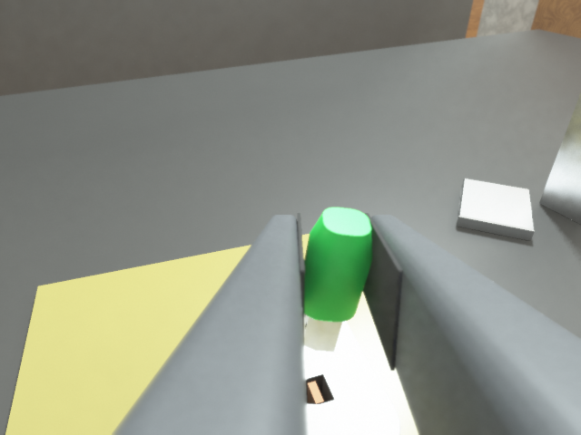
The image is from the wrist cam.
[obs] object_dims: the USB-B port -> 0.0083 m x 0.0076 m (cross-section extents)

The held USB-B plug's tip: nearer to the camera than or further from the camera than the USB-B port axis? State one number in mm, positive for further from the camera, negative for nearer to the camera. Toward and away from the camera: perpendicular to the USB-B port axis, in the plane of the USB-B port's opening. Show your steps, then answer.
Lower end at (317, 337), USB-B port at (315, 390)
Gap along the axis ≈ 21.7 mm
Pushed straight in, it lands at (314, 393)
Its miss has a component of 2.8 px nearer to the camera
Scale that way ≈ 3.35 px/mm
Offset = 2.8 / 3.35 = 0.8 mm
So: -0.8

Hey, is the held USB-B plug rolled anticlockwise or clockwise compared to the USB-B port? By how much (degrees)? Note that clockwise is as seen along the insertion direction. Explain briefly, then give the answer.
Across its lower end, its midline runs from (302, 336) to (332, 339)
Matched to the USB-B port, that would run from (302, 340) to (331, 335)
So it's rolled about 18° clockwise
So: Clockwise, 18°

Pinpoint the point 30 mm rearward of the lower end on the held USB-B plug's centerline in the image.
(342, 236)

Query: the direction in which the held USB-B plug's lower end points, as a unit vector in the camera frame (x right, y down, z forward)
[-0.13, 0.82, 0.56]

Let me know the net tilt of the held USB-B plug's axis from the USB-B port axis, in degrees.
8°
